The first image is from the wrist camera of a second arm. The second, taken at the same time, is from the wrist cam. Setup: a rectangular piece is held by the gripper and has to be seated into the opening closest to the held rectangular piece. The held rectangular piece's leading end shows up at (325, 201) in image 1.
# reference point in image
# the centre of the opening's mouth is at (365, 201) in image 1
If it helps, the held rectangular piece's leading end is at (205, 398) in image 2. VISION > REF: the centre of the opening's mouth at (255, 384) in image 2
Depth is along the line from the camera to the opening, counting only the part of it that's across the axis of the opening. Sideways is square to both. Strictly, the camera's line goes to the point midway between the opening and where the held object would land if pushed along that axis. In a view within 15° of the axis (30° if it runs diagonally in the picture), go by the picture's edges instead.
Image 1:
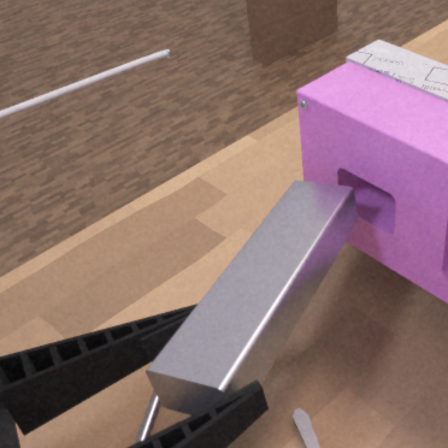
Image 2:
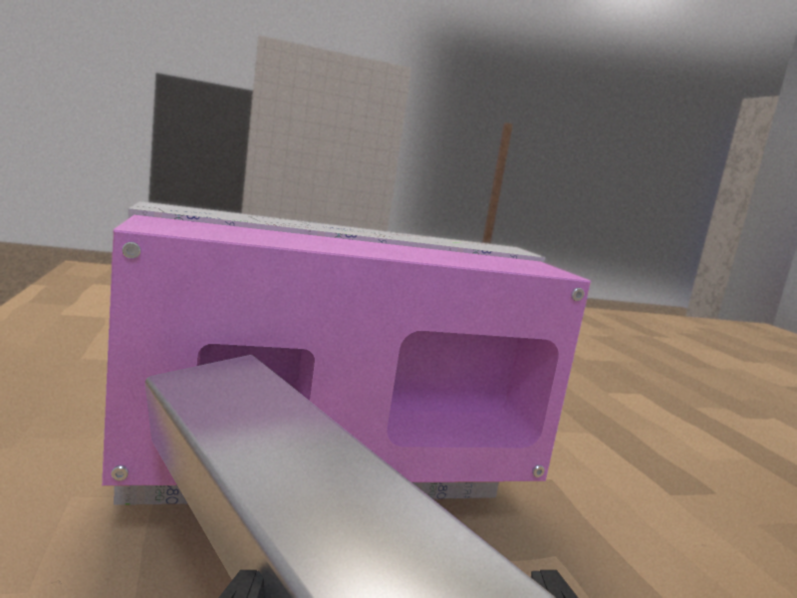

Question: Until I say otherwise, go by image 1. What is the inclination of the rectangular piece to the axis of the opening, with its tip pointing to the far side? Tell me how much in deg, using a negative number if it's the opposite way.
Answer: 14
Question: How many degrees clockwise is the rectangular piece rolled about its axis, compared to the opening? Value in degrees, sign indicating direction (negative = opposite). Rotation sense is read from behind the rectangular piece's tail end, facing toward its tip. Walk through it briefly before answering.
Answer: Across its tip, its midline runs from (296, 197) to (356, 204)
Matched to the opening, that would run from (296, 193) to (356, 208)
So it's rolled about 9° counterclockwise
Answer: -9
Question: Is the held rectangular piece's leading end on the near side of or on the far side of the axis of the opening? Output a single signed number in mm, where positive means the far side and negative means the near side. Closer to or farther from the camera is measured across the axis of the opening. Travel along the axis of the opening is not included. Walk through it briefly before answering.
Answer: Image 1: tip at (325, 201), opening at (365, 201)
Image 2: tip at (205, 398), opening at (255, 384)
Let g be the gap along the axis, d the offset away from image 1's camera, and s the offset downward in image 1
s ≈ -12.2 mm
In image 1 it looks 16.1 mm out along the axis: 0.81 g + 0.58 d + 0.01 s = 16.1
In image 2 it looks -15.2 mm across the axis (right is positive): -0.75 d + 0.66 s = -15.2
Solving: g = 13.2 mm, d = 9.5 mm
Answer: 9.5
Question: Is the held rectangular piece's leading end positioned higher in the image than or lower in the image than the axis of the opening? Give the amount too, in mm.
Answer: 12.2 mm higher
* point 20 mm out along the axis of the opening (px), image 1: (339, 221)
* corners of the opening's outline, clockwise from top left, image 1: (337, 165), (396, 196), (394, 237), (338, 205)
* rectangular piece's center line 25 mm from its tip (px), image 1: (305, 231)
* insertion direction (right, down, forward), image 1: [0.65, -0.48, 0.60]
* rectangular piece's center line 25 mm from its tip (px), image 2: (234, 430)
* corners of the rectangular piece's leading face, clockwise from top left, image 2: (144, 377), (255, 353), (259, 416), (152, 446)
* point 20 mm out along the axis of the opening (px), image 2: (257, 409)
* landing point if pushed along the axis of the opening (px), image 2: (207, 382)
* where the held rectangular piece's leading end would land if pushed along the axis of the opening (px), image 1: (343, 188)
